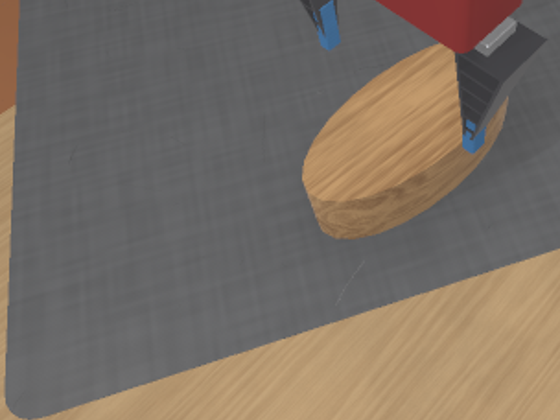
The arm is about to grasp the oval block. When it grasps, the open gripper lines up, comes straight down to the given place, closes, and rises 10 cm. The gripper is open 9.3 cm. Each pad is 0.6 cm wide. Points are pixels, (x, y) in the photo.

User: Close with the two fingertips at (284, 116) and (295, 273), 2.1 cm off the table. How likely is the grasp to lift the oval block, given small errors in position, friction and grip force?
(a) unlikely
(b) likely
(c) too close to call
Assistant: a
